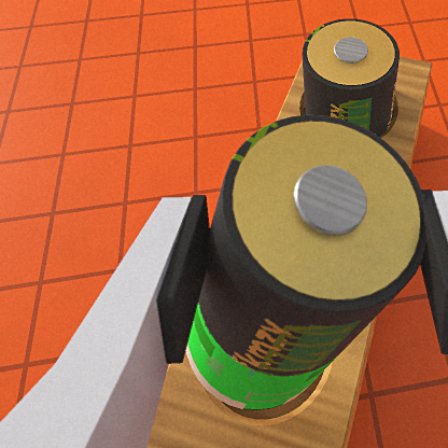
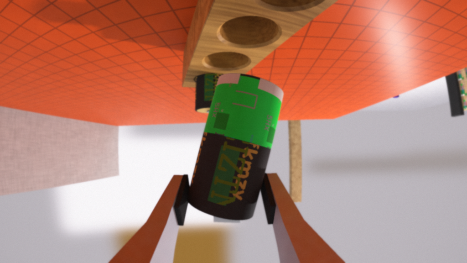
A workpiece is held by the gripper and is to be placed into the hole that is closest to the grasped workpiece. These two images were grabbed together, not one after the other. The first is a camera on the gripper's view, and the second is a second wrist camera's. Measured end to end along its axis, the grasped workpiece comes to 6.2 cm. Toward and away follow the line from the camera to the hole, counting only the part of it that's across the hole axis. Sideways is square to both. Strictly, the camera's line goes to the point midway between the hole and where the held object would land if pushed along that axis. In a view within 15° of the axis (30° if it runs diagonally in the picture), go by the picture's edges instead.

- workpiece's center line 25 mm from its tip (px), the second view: [238, 135]
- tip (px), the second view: [250, 86]
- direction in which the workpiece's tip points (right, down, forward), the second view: [0.25, -0.96, 0.10]
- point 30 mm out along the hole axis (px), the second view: [251, 83]
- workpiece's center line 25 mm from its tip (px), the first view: [281, 287]
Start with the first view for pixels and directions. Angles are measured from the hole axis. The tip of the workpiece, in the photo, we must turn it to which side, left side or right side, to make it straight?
right
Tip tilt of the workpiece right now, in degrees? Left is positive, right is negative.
+15°
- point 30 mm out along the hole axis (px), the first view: [256, 309]
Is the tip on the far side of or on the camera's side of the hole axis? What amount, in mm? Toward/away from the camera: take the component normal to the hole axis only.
camera's side, 5.4 mm
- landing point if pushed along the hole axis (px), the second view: [248, 29]
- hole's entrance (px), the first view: [266, 347]
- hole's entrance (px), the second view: [249, 34]
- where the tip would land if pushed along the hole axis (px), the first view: [269, 368]
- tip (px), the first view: [258, 327]
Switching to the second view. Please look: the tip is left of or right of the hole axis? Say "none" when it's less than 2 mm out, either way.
none
